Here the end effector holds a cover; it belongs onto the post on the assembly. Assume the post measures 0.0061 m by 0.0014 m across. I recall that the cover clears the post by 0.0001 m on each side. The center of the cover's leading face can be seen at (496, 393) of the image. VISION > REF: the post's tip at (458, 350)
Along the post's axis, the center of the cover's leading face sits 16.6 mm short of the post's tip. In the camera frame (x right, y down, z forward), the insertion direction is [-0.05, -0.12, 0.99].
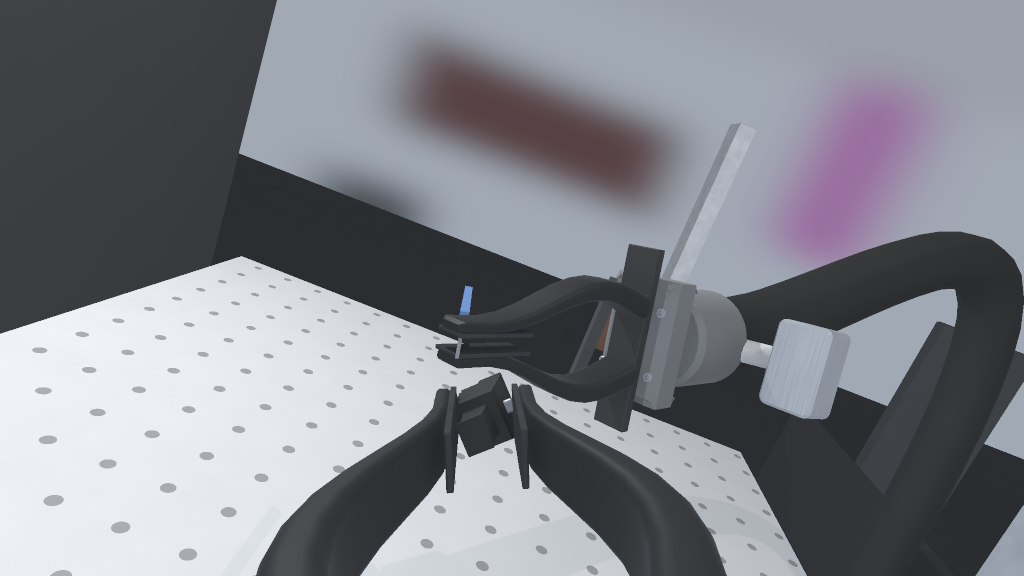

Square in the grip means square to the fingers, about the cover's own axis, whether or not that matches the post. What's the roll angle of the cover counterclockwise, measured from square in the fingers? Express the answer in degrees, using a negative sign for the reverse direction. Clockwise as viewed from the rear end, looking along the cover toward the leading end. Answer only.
21

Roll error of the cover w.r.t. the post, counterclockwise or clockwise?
Counterclockwise

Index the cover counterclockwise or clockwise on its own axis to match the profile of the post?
Clockwise

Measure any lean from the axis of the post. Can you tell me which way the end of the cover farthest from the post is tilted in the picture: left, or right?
Left

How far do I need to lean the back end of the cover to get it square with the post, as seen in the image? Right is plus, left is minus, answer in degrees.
9°

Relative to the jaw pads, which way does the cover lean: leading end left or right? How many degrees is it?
Right, 9 degrees

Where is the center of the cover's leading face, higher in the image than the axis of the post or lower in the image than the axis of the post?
Lower

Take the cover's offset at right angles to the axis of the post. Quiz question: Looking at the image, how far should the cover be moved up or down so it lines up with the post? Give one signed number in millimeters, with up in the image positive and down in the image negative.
+11.7 mm

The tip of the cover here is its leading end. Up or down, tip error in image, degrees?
Down 3°

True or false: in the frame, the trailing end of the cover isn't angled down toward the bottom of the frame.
True

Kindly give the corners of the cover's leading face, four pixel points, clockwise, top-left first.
(478, 380), (500, 371), (515, 406), (493, 415)

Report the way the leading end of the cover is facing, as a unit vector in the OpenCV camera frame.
[0.10, -0.07, 0.99]

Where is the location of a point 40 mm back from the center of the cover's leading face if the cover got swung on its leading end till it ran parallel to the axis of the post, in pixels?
(500, 434)

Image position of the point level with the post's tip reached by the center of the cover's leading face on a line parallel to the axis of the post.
(495, 380)

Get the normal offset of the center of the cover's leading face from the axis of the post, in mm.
18.3 mm
